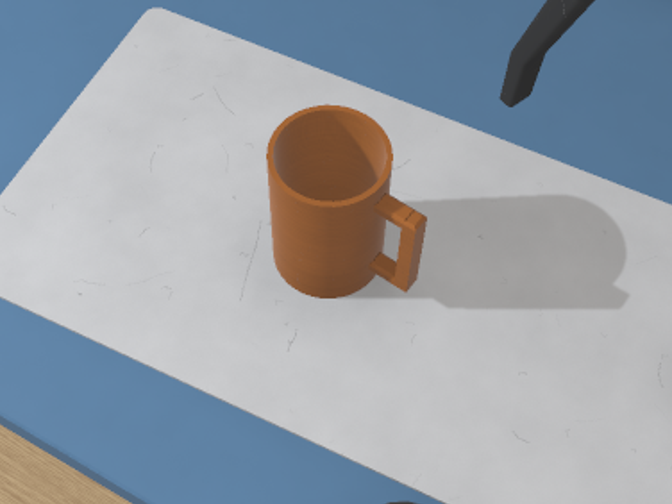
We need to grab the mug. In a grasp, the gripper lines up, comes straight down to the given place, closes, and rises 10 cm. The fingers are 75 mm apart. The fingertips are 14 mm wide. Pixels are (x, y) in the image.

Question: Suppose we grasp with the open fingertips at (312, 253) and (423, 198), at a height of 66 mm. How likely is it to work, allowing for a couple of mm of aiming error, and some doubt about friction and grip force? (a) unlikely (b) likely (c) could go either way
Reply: b
